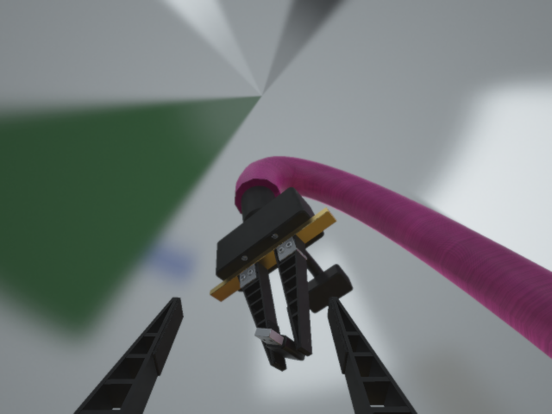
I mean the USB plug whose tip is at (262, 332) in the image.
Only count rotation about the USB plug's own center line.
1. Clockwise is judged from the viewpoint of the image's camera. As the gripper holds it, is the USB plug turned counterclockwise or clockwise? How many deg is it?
Clockwise, 31.9°

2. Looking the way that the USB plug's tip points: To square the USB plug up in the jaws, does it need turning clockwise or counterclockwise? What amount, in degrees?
Clockwise, 31.9°

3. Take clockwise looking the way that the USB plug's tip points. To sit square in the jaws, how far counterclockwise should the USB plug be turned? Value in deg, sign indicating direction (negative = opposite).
-31.9

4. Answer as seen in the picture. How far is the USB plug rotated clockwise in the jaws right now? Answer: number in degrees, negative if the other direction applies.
31.9
